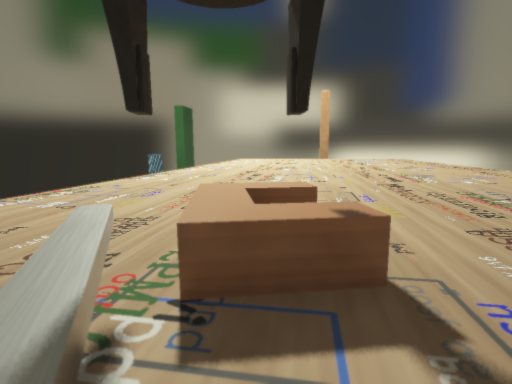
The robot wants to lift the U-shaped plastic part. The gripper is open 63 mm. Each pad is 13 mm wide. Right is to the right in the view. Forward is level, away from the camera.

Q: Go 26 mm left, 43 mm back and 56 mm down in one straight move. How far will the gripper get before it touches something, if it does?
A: About 52 mm
